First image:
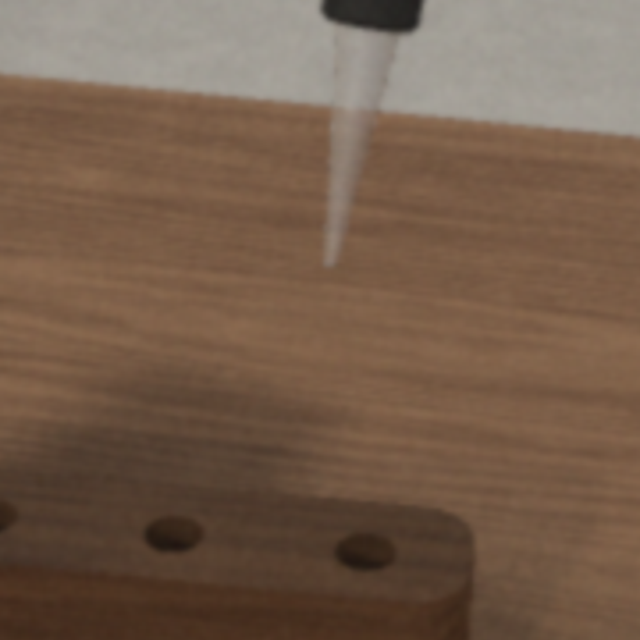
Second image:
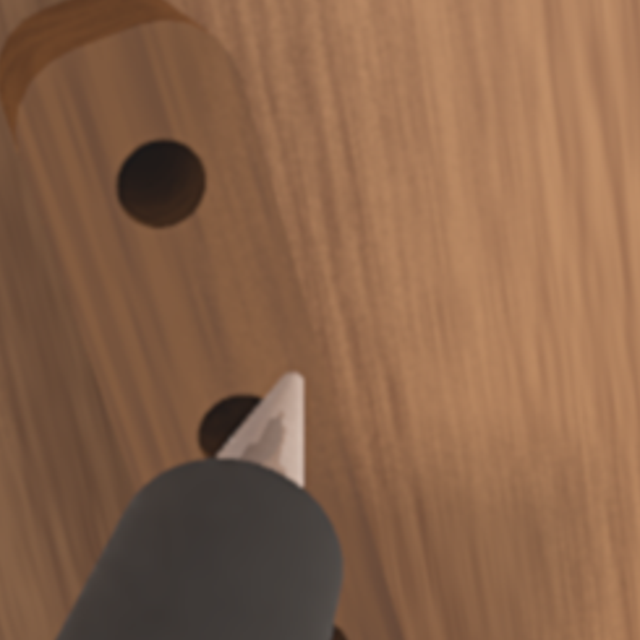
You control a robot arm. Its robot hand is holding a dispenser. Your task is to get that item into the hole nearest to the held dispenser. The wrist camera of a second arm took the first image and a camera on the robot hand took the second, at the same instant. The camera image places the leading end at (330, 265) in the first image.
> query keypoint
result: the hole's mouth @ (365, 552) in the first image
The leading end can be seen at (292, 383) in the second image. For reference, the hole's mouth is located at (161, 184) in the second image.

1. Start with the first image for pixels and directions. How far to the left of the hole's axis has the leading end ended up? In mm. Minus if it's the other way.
5.6
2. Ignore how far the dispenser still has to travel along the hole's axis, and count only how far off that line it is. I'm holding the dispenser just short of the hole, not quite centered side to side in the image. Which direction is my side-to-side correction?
Rightward.
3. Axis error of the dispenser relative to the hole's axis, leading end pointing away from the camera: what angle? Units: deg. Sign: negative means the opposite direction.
-17
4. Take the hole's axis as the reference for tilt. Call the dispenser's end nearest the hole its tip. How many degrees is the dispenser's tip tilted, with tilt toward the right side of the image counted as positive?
-9°
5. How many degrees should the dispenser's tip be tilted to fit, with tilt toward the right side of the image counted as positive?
9°
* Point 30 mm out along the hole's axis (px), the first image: (367, 399)
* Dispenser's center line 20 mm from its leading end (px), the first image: (351, 131)
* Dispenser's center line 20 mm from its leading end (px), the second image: (259, 471)
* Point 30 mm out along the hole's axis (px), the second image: (208, 252)
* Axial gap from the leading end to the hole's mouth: 53.9 mm
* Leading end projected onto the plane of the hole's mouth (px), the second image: (184, 225)
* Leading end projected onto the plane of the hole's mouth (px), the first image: (331, 553)
